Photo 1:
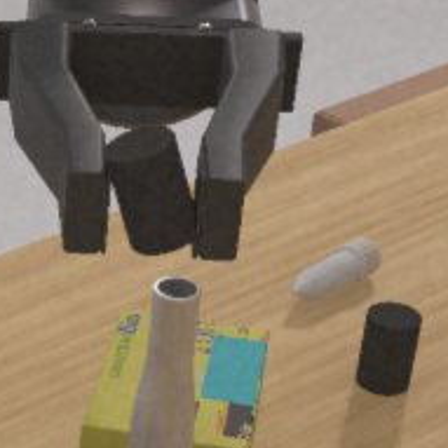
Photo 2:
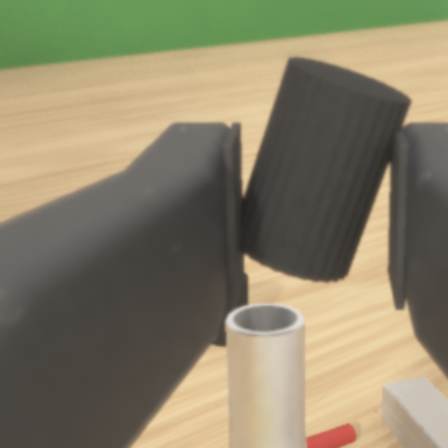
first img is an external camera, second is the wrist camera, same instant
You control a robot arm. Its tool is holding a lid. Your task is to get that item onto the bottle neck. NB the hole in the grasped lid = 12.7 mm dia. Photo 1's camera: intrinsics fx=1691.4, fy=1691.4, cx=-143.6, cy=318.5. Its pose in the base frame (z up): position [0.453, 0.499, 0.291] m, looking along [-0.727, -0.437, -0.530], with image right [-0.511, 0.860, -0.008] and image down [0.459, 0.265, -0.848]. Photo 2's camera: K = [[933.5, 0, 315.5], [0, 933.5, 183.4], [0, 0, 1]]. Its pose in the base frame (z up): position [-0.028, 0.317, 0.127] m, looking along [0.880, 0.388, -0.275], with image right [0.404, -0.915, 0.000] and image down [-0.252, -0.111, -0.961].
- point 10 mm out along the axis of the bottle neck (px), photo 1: x=180, y=254

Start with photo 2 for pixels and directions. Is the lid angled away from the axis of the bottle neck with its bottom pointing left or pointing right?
left

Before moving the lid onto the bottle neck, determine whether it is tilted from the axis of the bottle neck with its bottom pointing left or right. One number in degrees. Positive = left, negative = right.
18
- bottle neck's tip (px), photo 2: x=265, y=318
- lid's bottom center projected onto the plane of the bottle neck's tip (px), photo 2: x=290, y=330
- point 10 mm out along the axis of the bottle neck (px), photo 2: x=264, y=257
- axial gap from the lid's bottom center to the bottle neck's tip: 12.4 mm
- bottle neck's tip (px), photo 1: x=177, y=287
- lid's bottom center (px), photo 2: x=290, y=253
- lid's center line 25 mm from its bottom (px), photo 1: x=141, y=151
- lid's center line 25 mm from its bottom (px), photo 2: x=345, y=94
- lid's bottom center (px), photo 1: x=164, y=236
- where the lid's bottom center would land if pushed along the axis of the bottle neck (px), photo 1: x=160, y=278

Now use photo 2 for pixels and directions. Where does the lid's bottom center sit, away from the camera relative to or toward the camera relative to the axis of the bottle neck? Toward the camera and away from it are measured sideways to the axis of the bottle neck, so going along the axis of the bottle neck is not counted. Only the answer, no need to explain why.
toward

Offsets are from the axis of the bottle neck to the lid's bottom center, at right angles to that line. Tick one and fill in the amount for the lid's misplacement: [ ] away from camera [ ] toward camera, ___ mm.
Toward camera, 4.7 mm

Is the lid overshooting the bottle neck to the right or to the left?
right
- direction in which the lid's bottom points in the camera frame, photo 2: [-0.32, 0.91, 0.26]
